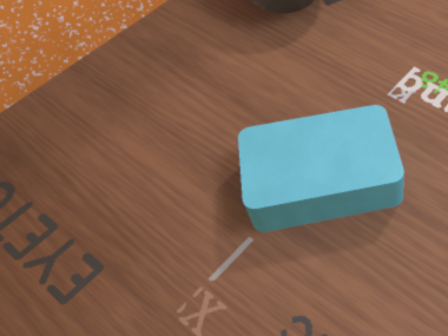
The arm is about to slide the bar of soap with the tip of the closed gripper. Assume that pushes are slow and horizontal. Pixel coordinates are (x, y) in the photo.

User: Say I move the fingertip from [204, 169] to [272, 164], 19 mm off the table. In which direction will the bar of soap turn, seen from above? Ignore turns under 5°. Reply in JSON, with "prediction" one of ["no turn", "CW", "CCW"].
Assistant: {"prediction": "no turn"}

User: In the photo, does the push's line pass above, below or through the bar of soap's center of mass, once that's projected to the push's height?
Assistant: Through it

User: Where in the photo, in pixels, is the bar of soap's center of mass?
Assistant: [321, 166]

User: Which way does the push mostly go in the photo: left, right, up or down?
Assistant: right
